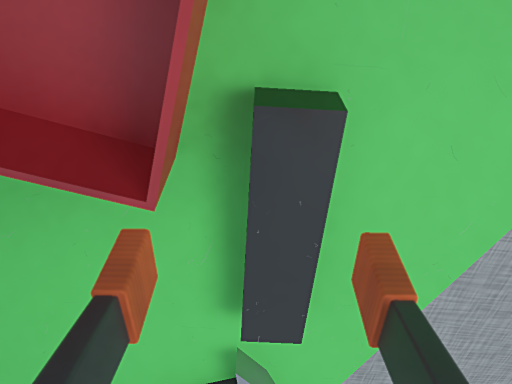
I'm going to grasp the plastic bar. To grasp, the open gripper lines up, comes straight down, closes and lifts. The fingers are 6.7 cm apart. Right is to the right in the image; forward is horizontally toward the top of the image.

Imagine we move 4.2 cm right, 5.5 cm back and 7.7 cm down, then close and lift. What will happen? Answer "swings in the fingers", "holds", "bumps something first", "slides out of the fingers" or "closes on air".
bumps something first
